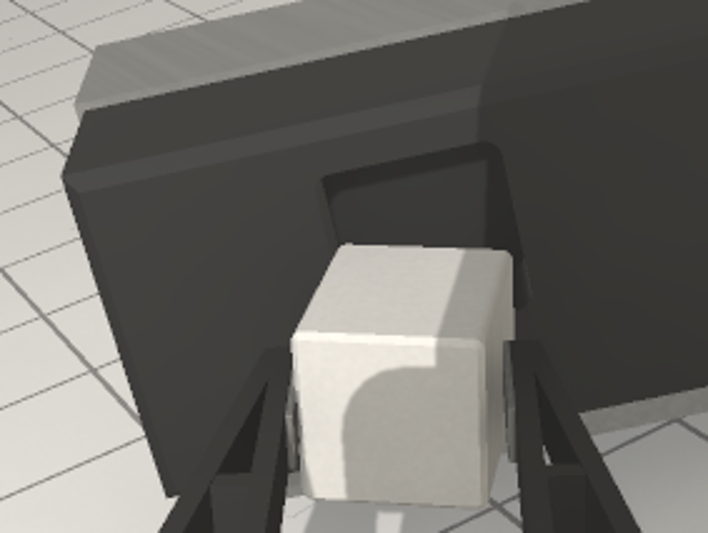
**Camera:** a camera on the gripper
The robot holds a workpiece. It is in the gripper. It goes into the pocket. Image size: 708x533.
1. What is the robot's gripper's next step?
Tilt the workpiece's rear end 12 degrees right, pivoting on its leading end. Turn it 10 degrees counterclockwise, as seen from its rear end. Move the workpiece 7 mm toward the camera. Then push it straight in.
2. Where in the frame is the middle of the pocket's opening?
[424, 243]
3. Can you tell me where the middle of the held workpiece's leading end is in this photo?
[427, 324]
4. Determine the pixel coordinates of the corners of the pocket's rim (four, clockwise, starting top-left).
[310, 178], [498, 137], [534, 307], [354, 344]
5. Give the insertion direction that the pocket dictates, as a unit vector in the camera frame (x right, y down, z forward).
[-0.04, -0.44, 0.90]
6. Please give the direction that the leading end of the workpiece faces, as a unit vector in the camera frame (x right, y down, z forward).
[0.16, -0.43, 0.89]
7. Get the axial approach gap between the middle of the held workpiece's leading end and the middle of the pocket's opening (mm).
6 mm
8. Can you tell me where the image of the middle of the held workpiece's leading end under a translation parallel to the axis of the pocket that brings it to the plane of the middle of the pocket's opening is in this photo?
[425, 298]
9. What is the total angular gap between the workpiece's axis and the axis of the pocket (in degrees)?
12 degrees
